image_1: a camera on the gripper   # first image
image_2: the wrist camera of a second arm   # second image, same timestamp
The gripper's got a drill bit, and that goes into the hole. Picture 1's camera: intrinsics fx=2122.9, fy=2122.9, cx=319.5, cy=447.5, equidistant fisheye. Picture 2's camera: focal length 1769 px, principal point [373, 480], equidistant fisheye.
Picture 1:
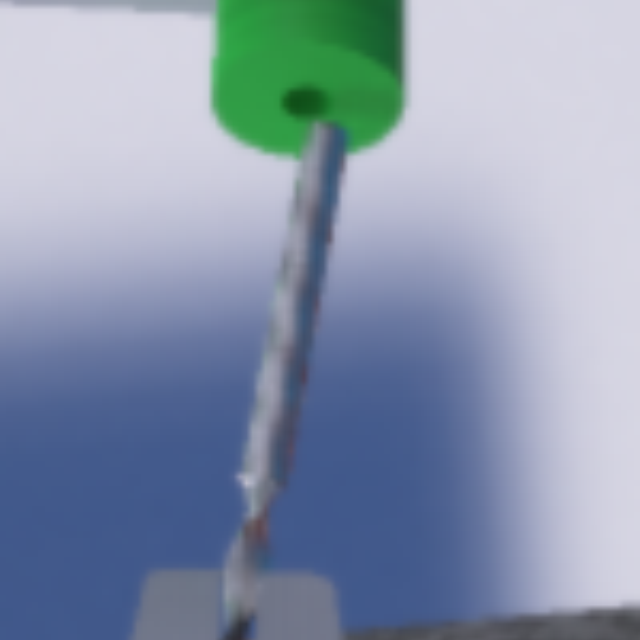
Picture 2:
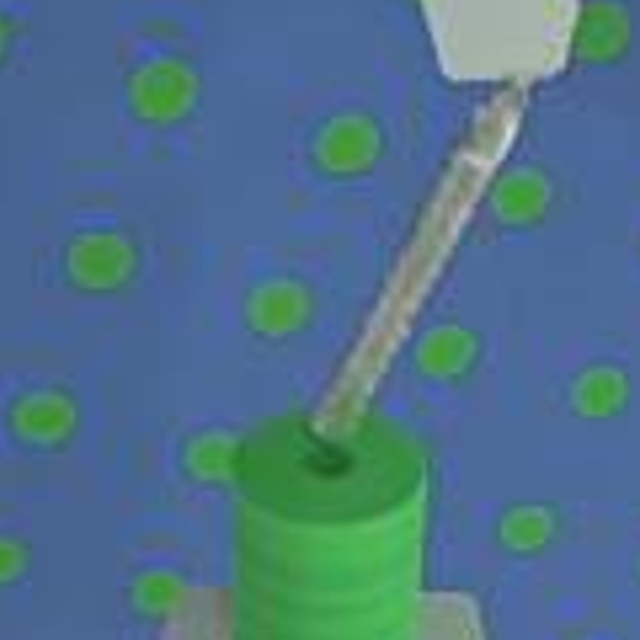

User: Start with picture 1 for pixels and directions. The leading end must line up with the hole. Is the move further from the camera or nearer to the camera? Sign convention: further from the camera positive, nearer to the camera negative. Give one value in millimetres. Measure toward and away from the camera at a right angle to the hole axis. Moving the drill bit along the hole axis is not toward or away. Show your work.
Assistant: Picture 1: leading end at [329, 126], hole at [307, 103]
Picture 2: leading end at [329, 425], hole at [328, 462]
Let g be the gap along the axis, d the offset away from picture 1's camera, and s the offset to the right in picture 1
s ≈ 1.5 mm
In picture 1 it looks 1.5 mm out along the axis: 0.8 g + 0.6 d = 1.5
In picture 2 it looks -0.1 mm across the axis (right is positive): 1.0 d - 0.01 s = -0.1
Solving: g = 1.9 mm, d = -0.1 mm
Final answer: +0.1
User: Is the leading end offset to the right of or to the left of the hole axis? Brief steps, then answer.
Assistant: Leading end at [329, 126], hole at [307, 103]
Gap along the axis ≈ 1.9 mm
Pushed straight in, it lands at [329, 103]
Its miss has a component of 22.4 px to the right
Scale that way ≈ 14.79 px/mm
Offset = 22.4 / 14.79 = 1.5 mm
Final answer: right
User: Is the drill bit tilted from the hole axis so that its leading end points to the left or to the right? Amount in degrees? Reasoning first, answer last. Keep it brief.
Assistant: Leading end at [329, 126]
30 mm back along its center line: [249, 566]
If it were straight, that would be at [316, 530]
The difference has a component of 68.2 px to the left
At about 16.02 px/mm, that's 68.2 / 16.02 = 4.3 mm
Its rear end leans asin(4.3 / 30) = 8° that way, so its leading end points to the right
Final answer: 8° right
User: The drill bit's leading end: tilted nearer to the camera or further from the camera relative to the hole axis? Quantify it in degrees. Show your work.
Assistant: If it were straight, the drill bit would be seen about 54° from end-on
It's seen about 74° from end-on
Its rear end leans 74 - 54 = 20° further from the camera, so its leading end points nearer to the camera
Final answer: 20° nearer
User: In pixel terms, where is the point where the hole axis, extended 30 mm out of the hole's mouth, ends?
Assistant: [292, 501]
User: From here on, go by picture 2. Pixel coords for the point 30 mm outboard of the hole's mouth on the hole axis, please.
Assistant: [341, 49]
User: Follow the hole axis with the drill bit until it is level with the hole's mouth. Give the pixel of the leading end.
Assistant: [328, 448]
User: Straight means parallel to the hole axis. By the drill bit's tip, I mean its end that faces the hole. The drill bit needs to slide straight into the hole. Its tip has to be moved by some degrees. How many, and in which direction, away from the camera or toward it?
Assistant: 8 degrees, toward the camera.
